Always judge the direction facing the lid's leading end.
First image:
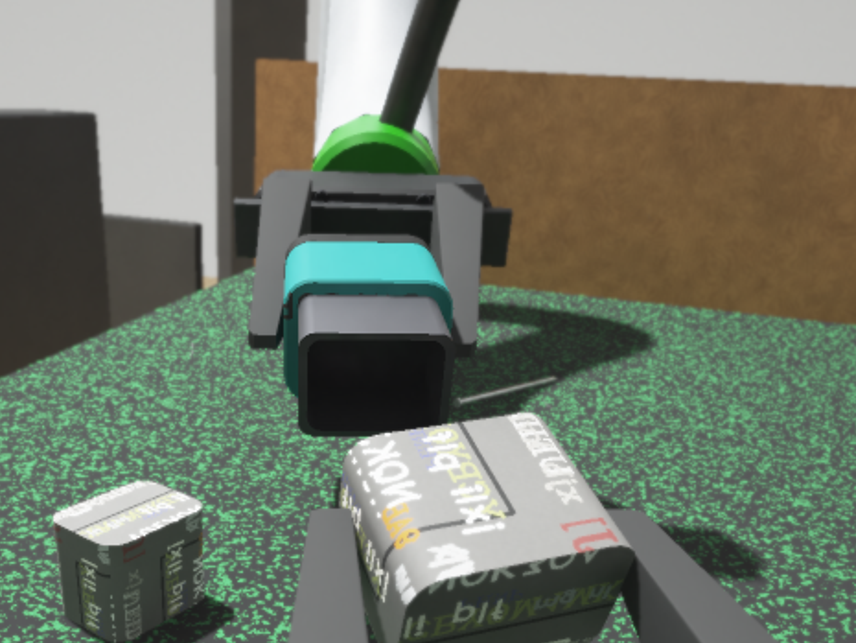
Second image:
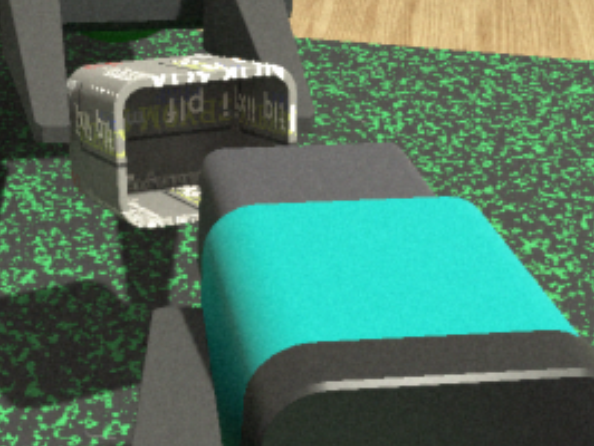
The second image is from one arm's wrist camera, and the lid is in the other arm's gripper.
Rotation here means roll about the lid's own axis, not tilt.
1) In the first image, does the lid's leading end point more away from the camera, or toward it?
away
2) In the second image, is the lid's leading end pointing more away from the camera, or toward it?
toward
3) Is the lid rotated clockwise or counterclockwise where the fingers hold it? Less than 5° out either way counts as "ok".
ok
